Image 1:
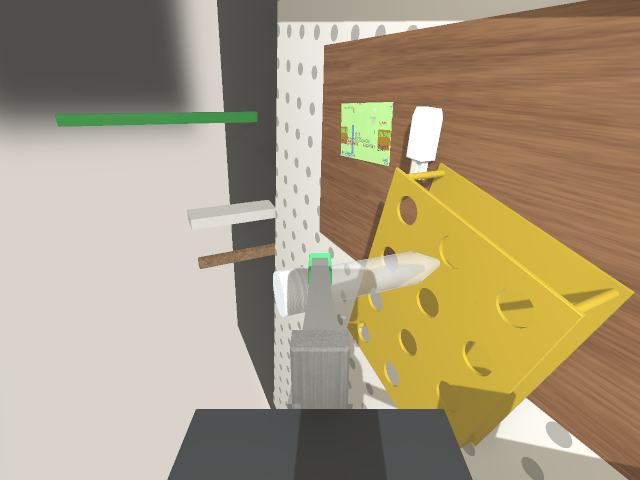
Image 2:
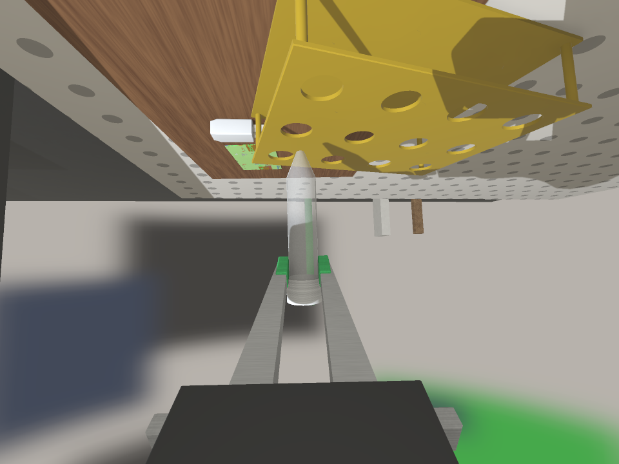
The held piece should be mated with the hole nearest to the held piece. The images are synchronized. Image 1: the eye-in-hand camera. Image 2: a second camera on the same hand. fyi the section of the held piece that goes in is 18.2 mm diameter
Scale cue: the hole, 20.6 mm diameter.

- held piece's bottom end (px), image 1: (437, 262)
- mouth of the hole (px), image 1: (452, 252)
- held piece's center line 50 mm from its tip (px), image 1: (359, 278)
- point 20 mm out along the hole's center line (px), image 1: (427, 258)
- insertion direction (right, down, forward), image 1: [0.89, -0.17, 0.42]
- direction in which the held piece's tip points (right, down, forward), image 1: [0.93, -0.14, 0.34]
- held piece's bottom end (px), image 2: (300, 151)
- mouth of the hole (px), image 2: (296, 130)
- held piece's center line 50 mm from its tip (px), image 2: (302, 231)
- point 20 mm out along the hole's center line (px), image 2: (297, 161)
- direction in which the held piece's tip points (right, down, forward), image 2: [-0.03, -1.00, 0.00]
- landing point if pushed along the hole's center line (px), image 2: (299, 127)
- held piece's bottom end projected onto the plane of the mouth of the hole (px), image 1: (456, 257)
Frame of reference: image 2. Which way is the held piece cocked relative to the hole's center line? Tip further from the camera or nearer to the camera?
nearer
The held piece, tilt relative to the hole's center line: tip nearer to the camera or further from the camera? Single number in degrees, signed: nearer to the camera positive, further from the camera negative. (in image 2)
5
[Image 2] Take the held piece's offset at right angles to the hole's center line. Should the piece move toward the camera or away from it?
away
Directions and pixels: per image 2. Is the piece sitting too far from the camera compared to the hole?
No
